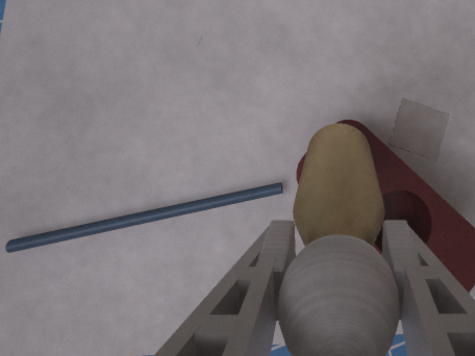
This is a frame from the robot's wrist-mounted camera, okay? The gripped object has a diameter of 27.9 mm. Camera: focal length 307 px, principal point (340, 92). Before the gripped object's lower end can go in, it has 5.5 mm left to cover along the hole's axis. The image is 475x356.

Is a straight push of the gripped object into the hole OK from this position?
No. Swing the gripped object's tail end 5° right and 23° up in the image, pivoting on its leading end. Shift the gripped object 28.6 mm right and 31.6 mm down in the image. Then push it straight in.
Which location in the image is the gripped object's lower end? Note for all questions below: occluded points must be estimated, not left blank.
(338, 152)
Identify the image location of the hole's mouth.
(400, 223)
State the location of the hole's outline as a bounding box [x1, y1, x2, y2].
[369, 190, 431, 258]
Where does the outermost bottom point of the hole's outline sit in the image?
(401, 258)
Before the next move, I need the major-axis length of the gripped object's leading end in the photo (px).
60
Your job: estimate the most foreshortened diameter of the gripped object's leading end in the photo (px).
56
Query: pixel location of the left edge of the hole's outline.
(368, 224)
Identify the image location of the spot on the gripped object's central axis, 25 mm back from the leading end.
(338, 181)
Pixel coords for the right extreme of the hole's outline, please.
(431, 222)
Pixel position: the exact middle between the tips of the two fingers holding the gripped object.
(338, 241)
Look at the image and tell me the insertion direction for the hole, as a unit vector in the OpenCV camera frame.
[-0.10, 0.17, 0.98]
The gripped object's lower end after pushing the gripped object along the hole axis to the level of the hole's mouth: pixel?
(337, 152)
